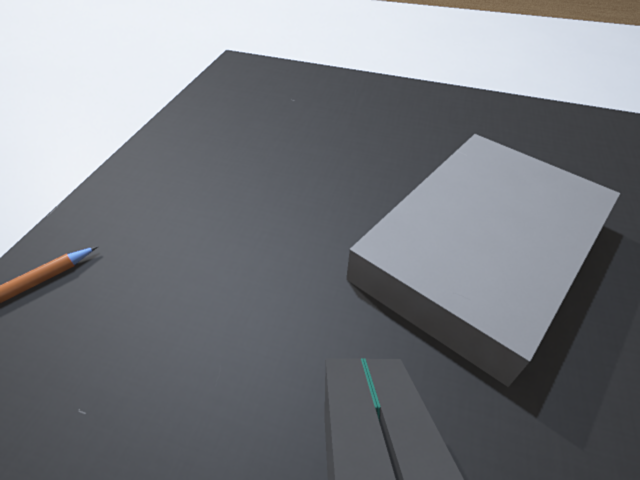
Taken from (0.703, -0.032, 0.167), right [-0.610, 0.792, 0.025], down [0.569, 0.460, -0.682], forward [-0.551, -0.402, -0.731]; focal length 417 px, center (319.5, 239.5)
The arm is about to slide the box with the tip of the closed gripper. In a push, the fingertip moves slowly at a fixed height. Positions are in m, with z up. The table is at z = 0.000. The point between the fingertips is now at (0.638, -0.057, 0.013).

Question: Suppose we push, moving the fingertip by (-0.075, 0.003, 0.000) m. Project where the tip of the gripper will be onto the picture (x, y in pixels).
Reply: (453, 271)

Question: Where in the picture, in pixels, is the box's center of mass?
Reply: (488, 234)

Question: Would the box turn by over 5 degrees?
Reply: No.
